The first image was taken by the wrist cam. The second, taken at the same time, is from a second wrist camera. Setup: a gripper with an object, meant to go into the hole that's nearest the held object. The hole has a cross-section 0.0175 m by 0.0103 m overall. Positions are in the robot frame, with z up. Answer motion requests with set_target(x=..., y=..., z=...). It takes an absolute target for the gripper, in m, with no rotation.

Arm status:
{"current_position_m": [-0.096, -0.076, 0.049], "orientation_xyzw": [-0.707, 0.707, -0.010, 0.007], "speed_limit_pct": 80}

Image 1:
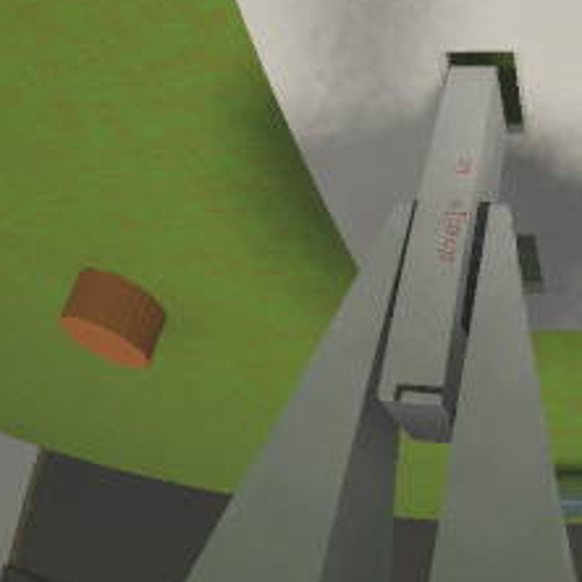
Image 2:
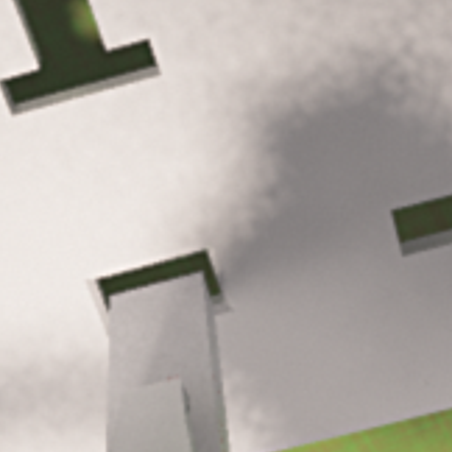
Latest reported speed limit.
80%
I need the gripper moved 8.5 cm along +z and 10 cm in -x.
set_target(x=-0.196, y=-0.076, z=0.134)
